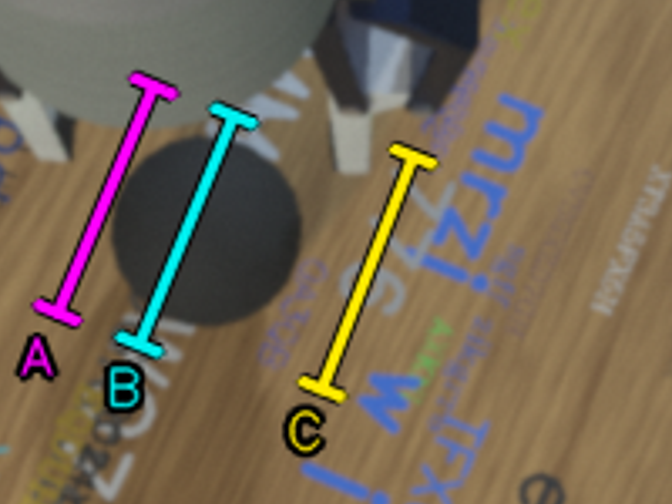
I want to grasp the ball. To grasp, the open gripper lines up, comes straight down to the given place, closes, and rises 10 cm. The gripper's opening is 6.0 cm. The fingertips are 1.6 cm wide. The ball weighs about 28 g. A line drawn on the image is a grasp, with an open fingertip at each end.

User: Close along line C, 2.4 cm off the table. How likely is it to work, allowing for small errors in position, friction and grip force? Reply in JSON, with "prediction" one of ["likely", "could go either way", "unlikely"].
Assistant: {"prediction": "unlikely"}
